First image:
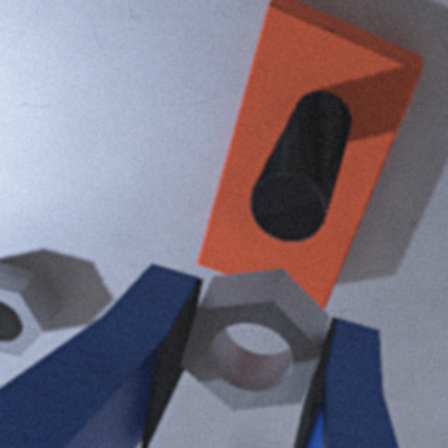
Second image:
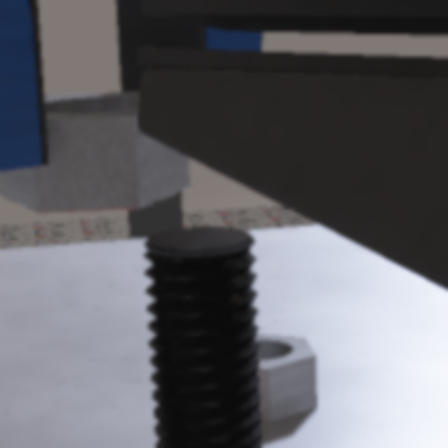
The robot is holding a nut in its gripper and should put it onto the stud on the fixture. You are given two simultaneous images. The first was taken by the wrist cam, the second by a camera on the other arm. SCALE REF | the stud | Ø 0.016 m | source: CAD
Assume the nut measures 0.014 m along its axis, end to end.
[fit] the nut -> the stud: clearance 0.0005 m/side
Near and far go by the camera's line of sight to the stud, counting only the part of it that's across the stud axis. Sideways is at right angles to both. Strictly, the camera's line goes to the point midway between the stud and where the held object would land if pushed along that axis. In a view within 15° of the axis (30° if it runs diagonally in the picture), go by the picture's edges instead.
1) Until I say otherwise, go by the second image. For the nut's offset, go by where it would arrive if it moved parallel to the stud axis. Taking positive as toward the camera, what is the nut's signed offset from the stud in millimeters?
-22.1 mm
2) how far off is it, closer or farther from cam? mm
farther, 22.1 mm
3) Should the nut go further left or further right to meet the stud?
right
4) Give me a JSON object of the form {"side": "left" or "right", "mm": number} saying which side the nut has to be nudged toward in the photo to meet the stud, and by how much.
{"side": "right", "mm": 14.9}
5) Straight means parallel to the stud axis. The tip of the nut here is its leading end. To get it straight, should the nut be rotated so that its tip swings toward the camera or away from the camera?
Toward the camera
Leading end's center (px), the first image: (263, 322)
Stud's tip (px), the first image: (287, 209)
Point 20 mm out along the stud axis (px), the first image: (268, 257)
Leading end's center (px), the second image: (94, 192)
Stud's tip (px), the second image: (199, 237)
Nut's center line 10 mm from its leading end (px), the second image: (90, 128)
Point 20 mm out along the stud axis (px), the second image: (192, 93)
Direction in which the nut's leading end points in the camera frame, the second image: [0.03, 0.97, 0.24]
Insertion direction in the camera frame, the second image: [0.04, 0.98, 0.21]
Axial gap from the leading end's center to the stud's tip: 3.1 mm
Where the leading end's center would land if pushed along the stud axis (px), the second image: (95, 212)
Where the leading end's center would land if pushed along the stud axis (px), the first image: (265, 315)
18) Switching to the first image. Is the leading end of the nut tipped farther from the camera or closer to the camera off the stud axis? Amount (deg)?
Farther, 2 deg
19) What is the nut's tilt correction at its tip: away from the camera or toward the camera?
The tip needs 2° toward the camera.
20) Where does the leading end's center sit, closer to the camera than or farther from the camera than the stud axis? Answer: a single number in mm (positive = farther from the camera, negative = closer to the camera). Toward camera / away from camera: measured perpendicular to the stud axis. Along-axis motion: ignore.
26.4
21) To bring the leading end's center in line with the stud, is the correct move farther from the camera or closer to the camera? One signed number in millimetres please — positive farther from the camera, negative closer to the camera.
-26.4
